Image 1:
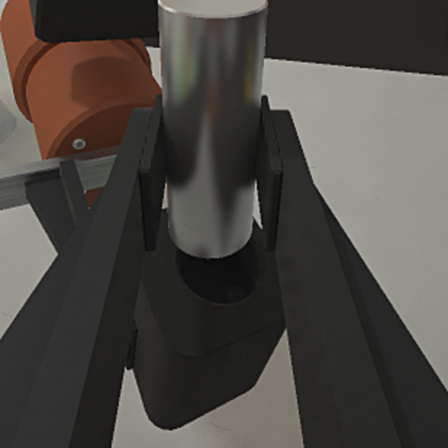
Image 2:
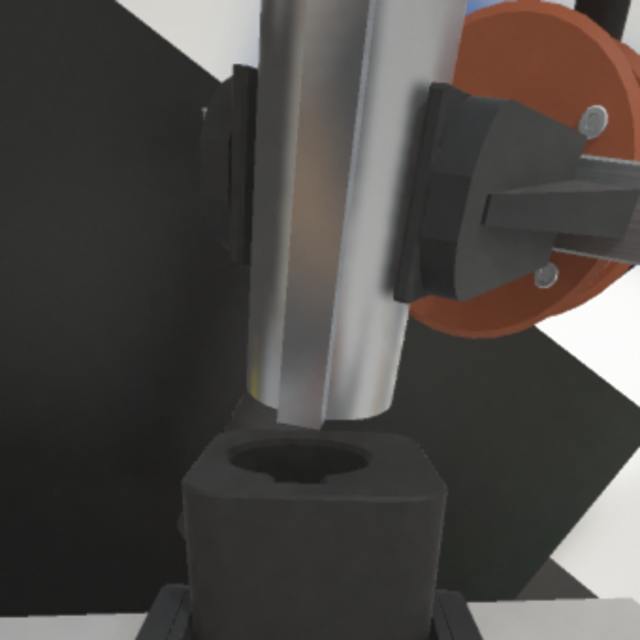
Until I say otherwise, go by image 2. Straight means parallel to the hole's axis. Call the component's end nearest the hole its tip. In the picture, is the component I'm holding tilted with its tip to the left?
Yes
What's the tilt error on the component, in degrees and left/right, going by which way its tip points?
5° left
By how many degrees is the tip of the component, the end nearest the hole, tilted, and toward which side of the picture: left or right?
5° to the left
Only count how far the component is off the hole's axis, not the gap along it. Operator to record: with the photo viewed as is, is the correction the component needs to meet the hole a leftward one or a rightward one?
Leftward
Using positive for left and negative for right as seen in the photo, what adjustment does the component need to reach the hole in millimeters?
+2.8 mm
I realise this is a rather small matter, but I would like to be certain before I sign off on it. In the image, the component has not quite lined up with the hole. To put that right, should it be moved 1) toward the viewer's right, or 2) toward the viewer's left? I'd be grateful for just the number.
2
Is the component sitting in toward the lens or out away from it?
in
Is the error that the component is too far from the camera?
No
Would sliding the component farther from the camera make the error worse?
No
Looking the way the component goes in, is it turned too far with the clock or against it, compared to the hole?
With it
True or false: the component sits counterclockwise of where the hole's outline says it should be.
False.
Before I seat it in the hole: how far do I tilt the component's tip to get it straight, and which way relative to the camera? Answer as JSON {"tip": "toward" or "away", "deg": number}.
{"tip": "toward", "deg": 11}
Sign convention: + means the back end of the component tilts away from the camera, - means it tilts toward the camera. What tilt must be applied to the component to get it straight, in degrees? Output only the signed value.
+11
